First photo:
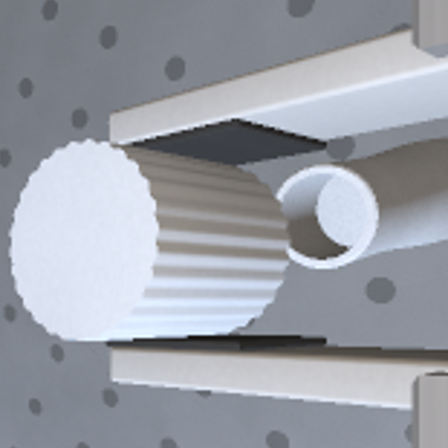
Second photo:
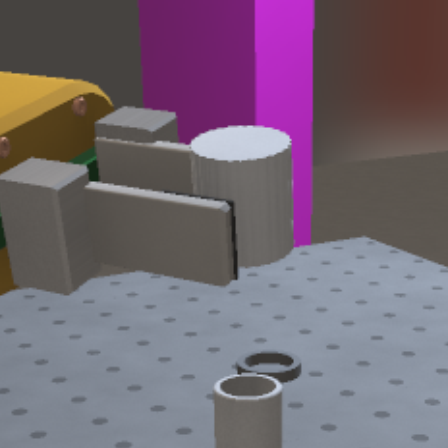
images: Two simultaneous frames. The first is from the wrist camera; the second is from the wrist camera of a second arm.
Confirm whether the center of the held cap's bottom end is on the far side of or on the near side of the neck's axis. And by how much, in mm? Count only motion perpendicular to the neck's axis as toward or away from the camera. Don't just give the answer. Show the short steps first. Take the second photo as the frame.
The second photo: leading end at (245, 246), neck at (247, 386)
The first photo: leading end at (208, 250), neck at (320, 217)
Let g be the gap along the axis, d the offset away from the second photo's camera, and s the offset to the right in the second photo
s ≈ 0.0 mm
In the second photo it looks 35.2 mm out along the axis: 0.92 g + 0.38 d = 35.2
In the first photo it looks 0.9 mm across the axis (down is positive): 0.94 d + 0.34 s = 0.9
Solving: g = 37.9 mm, d = 1.0 mm
Final answer: 1.0 mm to the far side

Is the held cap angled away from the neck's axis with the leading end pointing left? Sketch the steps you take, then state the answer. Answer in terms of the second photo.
Leading end at (245, 246)
20 mm back along its center line: (242, 171)
If it were straight, that would be at (244, 166)
The difference has a component of 2.8 px left
At about 4.11 px/mm, that's 2.8 / 4.11 = 0.7 mm
Its rear end leans asin(0.7 / 20) = 2° that way, so its leading end points right
Final answer: No

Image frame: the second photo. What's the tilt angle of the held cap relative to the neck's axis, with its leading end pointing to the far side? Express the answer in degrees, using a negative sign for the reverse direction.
10

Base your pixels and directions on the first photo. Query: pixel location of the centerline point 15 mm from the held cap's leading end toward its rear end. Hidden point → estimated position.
(140, 245)

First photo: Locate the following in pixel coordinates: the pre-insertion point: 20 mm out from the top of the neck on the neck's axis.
(264, 230)

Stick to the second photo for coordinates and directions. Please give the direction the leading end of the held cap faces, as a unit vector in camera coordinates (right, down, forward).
[0.04, 0.84, 0.54]

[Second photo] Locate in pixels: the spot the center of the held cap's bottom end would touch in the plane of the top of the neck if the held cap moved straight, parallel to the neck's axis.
(247, 384)

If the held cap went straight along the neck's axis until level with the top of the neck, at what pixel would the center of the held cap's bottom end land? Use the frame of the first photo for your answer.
(323, 221)

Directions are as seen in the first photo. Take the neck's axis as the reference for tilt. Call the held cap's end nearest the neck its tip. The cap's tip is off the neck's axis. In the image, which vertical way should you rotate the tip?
Up

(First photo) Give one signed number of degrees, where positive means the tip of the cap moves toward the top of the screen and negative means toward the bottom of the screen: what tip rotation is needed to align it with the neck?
10
